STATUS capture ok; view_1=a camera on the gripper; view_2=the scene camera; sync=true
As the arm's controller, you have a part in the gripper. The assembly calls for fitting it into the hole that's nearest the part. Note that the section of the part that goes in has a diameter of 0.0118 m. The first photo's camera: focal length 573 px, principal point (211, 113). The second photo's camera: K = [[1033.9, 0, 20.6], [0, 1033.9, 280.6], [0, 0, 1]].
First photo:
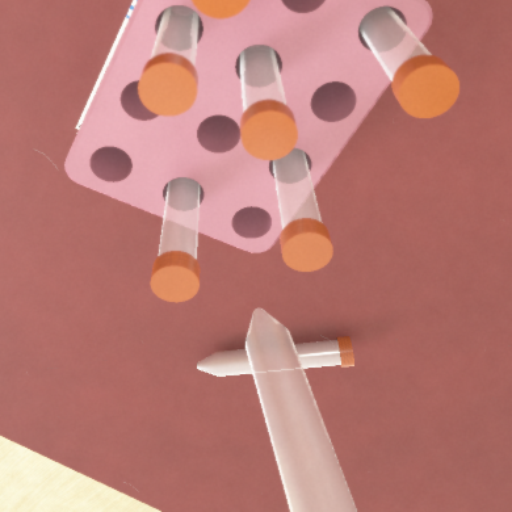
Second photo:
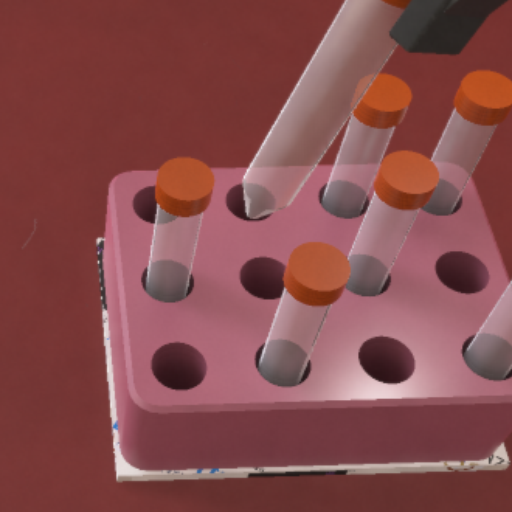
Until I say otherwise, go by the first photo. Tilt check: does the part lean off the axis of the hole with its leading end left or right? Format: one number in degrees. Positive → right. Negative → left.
-10

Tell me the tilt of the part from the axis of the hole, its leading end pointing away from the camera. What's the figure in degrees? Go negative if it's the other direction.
4

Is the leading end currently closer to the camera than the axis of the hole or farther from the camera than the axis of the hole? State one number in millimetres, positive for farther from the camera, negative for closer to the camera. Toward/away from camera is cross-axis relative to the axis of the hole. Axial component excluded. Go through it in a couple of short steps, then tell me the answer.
The first photo: leading end at (258, 312), hole at (251, 222)
The second photo: leading end at (252, 213), hole at (178, 366)
Let g be the gap along the axis, d the offset away from the first photo's camera, and s the offset to the right in the first photo
s ≈ -0.1 mm
In the first photo it looks 23.8 mm out along the axis: 0.63 g + 0.78 d = 23.8
In the second photo it looks 37.4 mm out along the axis: 0.52 g - 0.65 d - 0.56 s = 37.4
Solving: g = 54.7 mm, d = -13.7 mm
Answer: -13.7
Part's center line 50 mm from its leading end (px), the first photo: (318, 494)
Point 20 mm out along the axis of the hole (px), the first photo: (254, 260)
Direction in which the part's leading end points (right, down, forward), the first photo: [-0.15, -0.38, 0.91]
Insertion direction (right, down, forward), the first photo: [0.01, -0.47, 0.88]
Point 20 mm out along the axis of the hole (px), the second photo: (187, 325)
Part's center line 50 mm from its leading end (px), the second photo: (343, 67)
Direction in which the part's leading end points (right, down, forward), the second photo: [-0.14, 0.48, 0.86]
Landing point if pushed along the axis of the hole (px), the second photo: (218, 341)
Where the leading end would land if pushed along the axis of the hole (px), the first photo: (249, 192)

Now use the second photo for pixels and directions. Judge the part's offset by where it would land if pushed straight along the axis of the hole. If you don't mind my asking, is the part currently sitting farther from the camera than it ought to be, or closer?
farther
